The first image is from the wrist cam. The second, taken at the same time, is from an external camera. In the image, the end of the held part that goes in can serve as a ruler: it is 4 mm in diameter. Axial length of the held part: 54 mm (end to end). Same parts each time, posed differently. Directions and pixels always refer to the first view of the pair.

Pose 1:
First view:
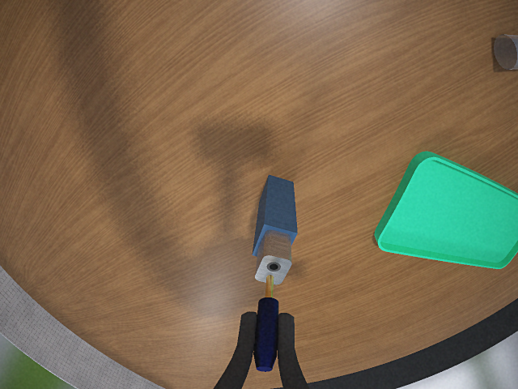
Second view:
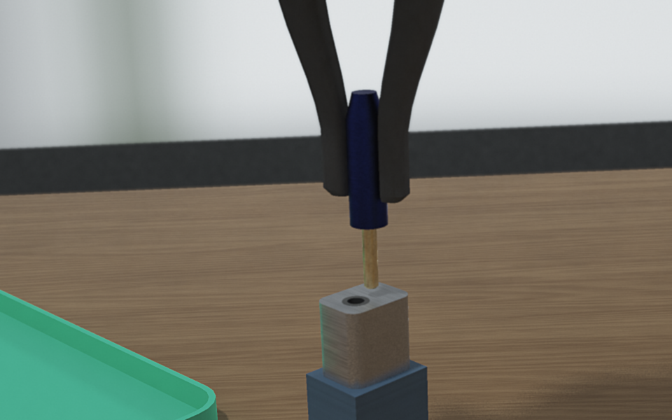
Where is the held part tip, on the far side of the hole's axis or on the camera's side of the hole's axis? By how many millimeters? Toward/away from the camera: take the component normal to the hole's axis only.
5.4 mm to the far side
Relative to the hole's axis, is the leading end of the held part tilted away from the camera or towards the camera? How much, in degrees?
0°
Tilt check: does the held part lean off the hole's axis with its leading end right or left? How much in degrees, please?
0°

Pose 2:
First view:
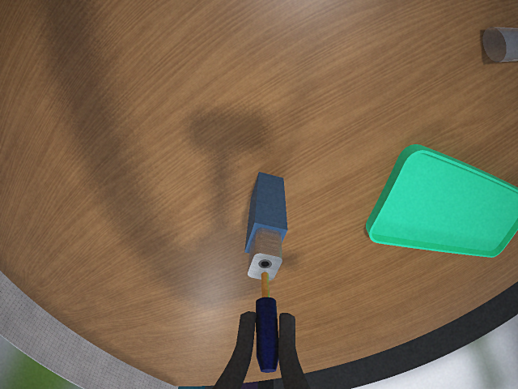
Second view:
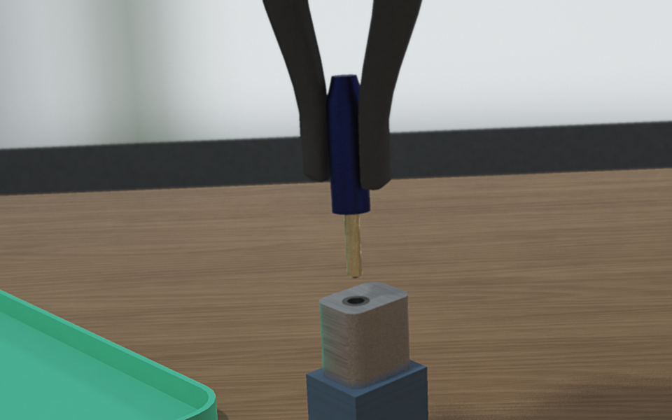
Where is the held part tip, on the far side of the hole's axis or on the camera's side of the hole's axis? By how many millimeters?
0.0 mm
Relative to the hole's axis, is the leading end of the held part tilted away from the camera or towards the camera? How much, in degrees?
4° towards
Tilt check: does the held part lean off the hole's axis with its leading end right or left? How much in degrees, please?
3° left

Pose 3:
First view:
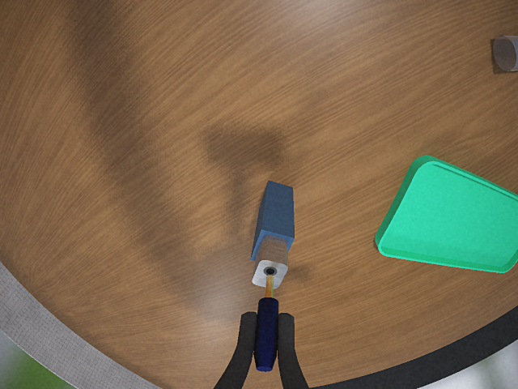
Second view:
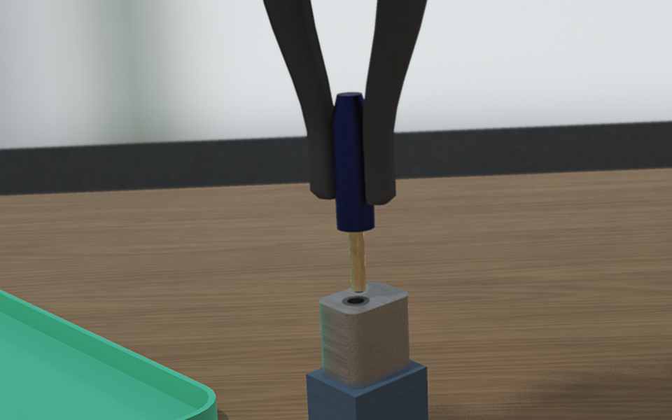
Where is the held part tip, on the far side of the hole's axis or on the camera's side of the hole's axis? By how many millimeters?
2.0 mm to the far side
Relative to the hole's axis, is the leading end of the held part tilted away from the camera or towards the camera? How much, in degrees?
1° towards
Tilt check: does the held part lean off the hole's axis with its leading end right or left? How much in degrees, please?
1° left

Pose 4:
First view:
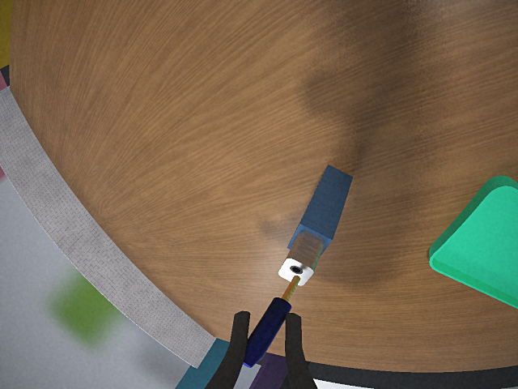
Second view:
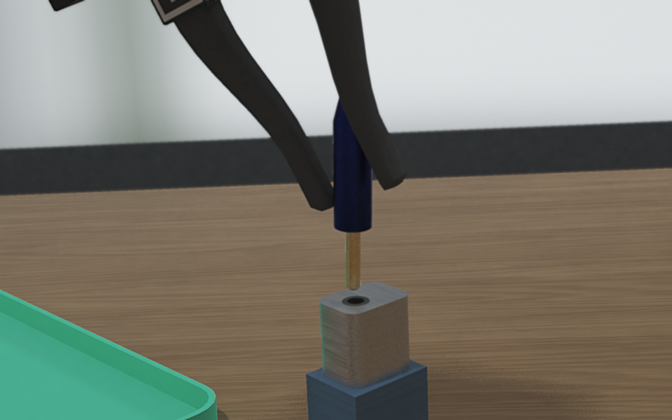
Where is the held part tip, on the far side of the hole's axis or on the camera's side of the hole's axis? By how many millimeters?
1.6 mm to the far side
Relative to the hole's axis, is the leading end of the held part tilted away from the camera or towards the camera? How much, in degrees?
1° away
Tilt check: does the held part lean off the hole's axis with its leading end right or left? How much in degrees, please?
4° right

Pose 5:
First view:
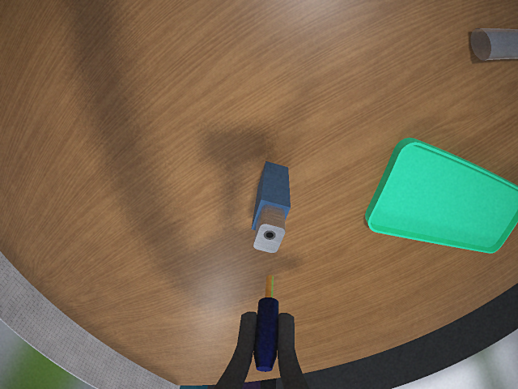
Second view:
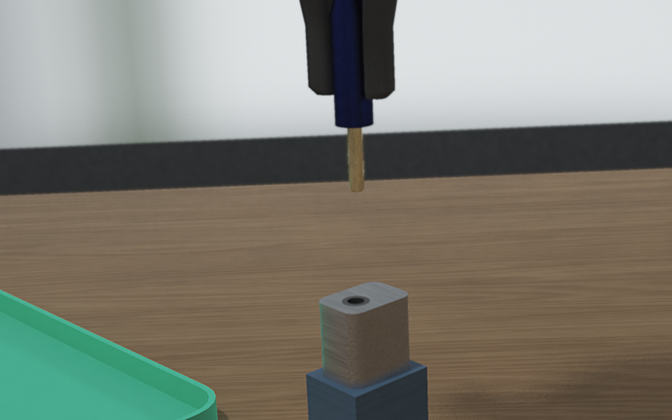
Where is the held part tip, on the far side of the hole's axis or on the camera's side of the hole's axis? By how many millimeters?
5.2 mm to the far side
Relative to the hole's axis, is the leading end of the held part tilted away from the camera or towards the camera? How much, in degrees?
0°
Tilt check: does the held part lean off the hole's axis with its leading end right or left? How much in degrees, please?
0°
